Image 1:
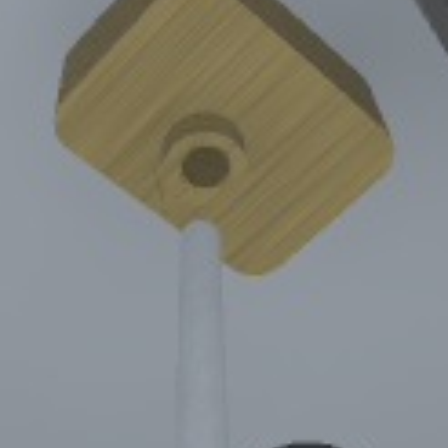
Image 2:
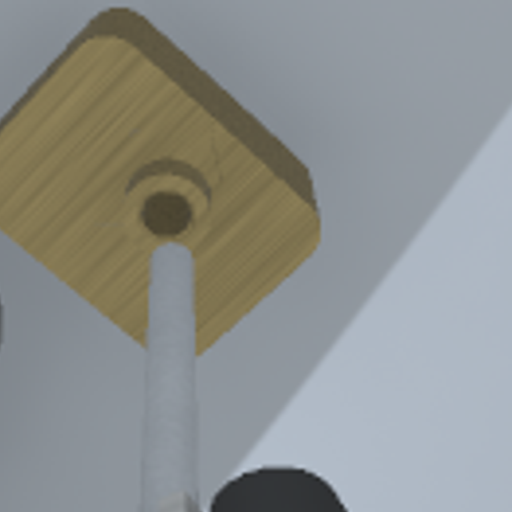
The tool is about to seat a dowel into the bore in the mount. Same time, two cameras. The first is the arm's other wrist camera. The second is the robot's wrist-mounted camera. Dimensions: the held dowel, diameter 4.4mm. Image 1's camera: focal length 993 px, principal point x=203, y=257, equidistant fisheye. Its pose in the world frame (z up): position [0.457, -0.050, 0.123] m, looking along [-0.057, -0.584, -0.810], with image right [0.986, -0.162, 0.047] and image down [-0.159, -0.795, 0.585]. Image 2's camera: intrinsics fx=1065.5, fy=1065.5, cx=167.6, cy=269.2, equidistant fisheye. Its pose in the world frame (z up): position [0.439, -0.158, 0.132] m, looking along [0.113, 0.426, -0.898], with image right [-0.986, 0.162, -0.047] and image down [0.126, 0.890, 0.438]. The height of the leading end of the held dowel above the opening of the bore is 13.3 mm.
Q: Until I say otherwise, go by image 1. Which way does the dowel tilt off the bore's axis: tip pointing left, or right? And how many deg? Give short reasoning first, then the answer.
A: Tip at x=200, y=238
30 mm back along its center line: x=202, y=422
If it were straight, that would be at x=215, y=440
The difference has a component of 11.9 px left
At about 11.81 px/mm, that's 11.9 / 11.81 = 1.0 mm
Its tail end leans asin(1.0 / 30) = 2° that way, so its tip points right
Answer: 2° right
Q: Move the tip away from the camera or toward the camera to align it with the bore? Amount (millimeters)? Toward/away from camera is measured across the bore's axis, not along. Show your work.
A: Image 1: tip at x=200, y=238, bore at x=205, y=169
Image 2: tip at x=171, y=261, bore at x=166, y=216
Let g be the gap along the axis, d the offset away from image 1's camera, and s the offset to the right in image 1
s ≈ -1.3 mm
In image 1 it looks 7.3 mm out along the axis: 0.51 g + 0.86 d + 0.01 s = 7.3
In image 2 it looks 4.6 mm out along the axis: 0.4 g - 0.9 d + 0.17 s = 4.6
Solving: g = 13.4 mm, d = 0.6 mm
Answer: 0.6 mm toward
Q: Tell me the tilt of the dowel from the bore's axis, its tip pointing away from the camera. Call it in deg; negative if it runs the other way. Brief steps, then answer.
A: If it were straight, the dowel would be seen about 35° from end-on
It's seen about 31° from end-on
Its tail end leans 35 - 31 = 4° toward the camera, so its tip points away from the camera
Answer: 4
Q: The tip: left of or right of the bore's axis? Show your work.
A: Tip at x=200, y=238, bore at x=205, y=169
Gap along the axis ≈ 13.3 mm
Pushed straight in, it lands at x=195, y=174
Its miss has a component of 10.6 px left
Scale that way ≈ 8.35 px/mm
Offset = 10.6 / 8.35 = 1.3 mm
Answer: Left
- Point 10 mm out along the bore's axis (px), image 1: x=210, y=216
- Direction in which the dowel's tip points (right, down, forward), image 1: [-0.01, -0.53, 0.85]
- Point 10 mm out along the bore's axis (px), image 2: x=161, y=253
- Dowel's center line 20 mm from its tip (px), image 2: x=170, y=376
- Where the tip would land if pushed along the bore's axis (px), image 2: x=177, y=211
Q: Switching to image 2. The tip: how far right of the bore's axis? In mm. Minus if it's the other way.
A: 1.2
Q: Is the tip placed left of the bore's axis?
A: No
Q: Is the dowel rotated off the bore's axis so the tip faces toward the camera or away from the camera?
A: Toward
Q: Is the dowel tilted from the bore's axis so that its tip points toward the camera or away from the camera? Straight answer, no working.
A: Toward
